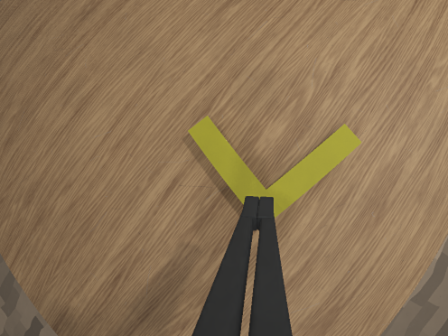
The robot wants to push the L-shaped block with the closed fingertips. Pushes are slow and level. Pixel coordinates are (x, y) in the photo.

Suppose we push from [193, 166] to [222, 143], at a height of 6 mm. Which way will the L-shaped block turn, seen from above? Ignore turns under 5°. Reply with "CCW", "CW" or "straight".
CW
